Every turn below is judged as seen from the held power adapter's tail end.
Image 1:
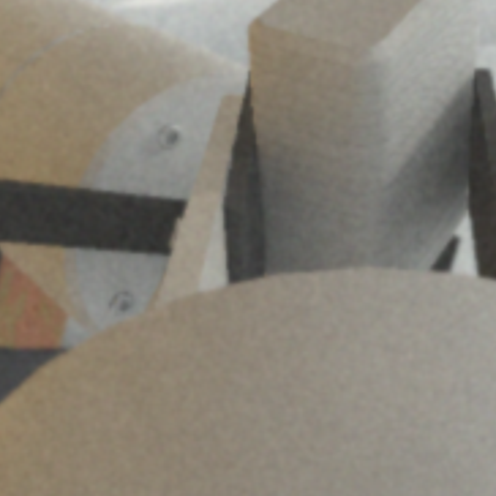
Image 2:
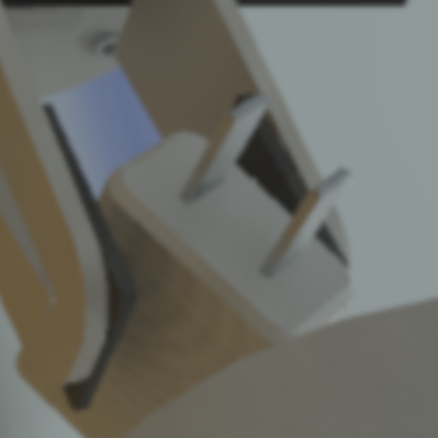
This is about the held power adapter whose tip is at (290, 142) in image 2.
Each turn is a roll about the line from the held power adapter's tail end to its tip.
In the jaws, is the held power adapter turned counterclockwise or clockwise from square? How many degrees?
clockwise, 27°
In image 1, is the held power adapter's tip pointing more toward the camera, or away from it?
away
